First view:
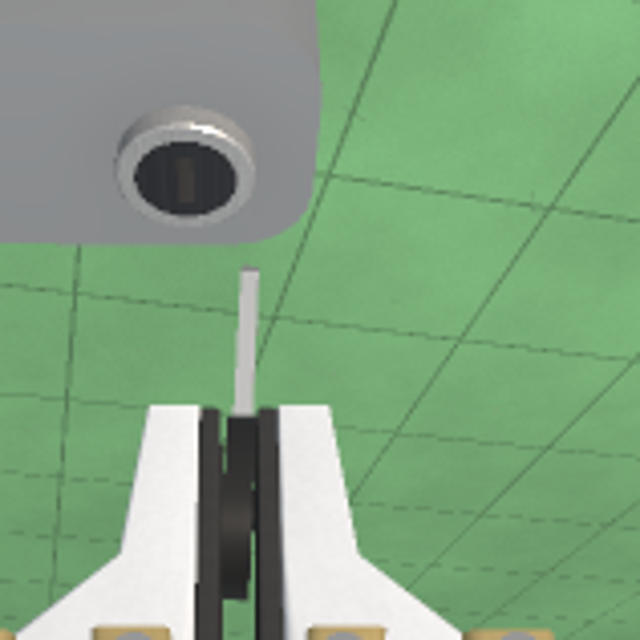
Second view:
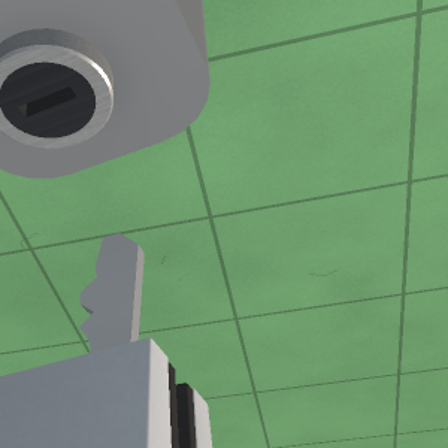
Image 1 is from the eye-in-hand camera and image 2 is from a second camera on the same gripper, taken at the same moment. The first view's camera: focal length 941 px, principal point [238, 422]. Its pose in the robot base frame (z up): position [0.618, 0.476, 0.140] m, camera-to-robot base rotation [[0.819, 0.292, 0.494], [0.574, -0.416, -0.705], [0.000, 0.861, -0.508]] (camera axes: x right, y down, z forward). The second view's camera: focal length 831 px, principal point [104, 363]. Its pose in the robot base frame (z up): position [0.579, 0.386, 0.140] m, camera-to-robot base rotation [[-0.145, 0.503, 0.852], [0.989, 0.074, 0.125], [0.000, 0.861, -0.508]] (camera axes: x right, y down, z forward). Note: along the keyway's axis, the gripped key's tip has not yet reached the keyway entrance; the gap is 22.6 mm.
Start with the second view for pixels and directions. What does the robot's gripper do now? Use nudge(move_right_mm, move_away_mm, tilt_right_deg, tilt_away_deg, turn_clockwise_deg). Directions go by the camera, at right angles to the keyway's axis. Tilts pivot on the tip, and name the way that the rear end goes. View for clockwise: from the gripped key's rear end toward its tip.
nudge(-10.4, -4.7, 5, 0, 0)
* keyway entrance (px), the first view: [185, 180]
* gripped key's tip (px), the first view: [250, 272]
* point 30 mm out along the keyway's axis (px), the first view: [179, 352]
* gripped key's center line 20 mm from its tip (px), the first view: [243, 414]
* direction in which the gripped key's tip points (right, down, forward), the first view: [0.05, -0.89, 0.45]
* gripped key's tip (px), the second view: [114, 239]
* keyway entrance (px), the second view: [47, 101]
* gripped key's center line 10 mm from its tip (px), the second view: [109, 295]
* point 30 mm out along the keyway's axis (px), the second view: [39, 258]
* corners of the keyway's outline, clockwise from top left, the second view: [18, 106], [70, 86], [77, 96], [25, 117]
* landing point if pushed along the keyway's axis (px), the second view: [113, 126]
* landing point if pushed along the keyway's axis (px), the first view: [249, 144]
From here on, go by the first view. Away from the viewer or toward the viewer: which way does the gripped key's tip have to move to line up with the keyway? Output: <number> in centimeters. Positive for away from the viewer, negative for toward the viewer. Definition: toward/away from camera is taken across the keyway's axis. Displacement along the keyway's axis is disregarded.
0.71
